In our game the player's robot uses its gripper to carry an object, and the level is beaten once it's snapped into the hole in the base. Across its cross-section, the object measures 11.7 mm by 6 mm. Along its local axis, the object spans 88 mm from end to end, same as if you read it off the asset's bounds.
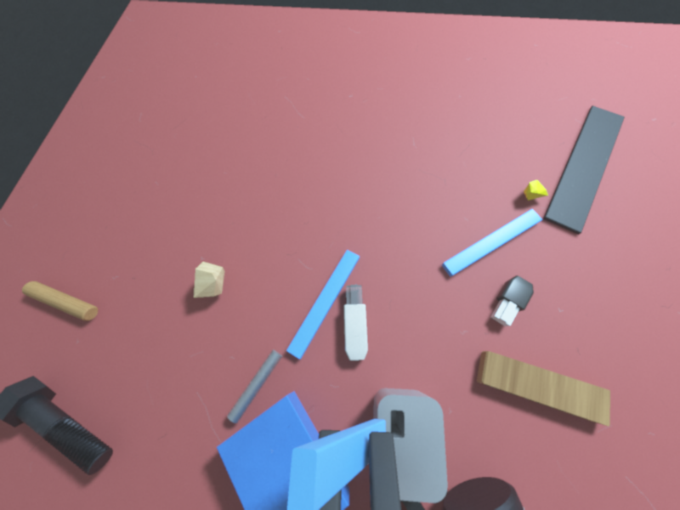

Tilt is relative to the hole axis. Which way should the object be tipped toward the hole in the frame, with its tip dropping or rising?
rising
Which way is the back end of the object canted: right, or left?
It's canted left.
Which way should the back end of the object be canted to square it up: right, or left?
It should be canted right.
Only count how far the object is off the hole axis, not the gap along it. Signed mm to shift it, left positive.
-11.8 mm
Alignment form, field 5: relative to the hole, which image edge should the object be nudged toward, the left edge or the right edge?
Right edge
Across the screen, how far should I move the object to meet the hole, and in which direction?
11.8 mm to the right
